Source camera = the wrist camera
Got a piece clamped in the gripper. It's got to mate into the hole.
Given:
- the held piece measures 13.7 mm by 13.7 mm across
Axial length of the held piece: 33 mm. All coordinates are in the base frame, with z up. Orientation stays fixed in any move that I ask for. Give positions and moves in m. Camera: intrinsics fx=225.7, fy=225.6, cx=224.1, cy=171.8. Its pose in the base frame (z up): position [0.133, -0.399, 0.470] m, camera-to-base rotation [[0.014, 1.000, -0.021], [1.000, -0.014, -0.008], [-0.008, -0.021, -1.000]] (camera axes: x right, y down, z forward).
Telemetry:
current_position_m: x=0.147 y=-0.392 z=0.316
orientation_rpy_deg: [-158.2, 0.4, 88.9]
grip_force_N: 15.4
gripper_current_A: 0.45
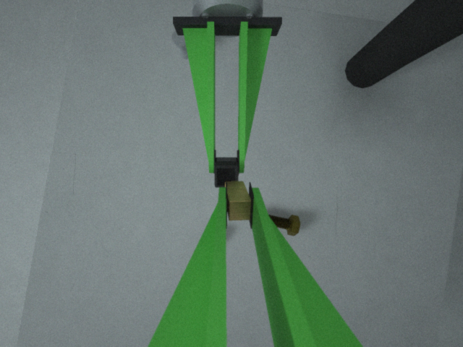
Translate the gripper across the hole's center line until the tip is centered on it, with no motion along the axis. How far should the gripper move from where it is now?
x=-0.006 y=-0.005 z=0.002
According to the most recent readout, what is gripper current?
0.45 A
